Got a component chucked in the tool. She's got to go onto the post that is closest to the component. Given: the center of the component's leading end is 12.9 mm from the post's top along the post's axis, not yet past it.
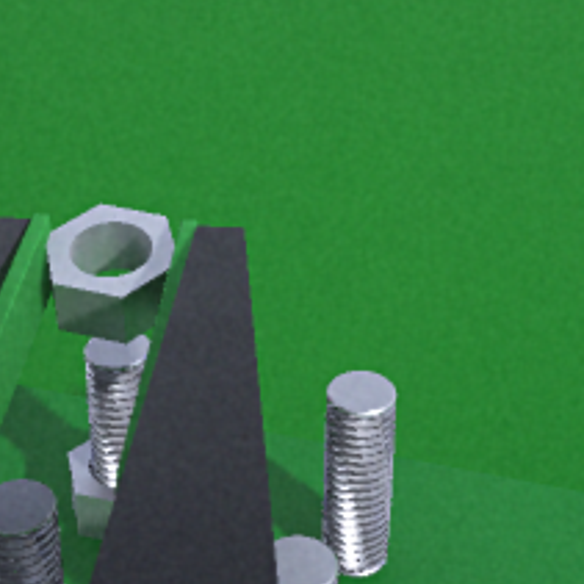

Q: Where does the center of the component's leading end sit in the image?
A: [115, 297]
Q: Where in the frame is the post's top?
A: [118, 347]
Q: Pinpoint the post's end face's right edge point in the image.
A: [151, 344]
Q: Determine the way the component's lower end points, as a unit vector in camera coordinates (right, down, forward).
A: [-0.01, 0.80, 0.59]
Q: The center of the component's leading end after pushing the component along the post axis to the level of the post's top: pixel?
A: [121, 394]
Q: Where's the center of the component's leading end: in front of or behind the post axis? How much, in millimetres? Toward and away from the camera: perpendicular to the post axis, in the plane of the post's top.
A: 8.7 mm in front
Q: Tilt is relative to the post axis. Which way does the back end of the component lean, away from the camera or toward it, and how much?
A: Toward the camera, 9 degrees.
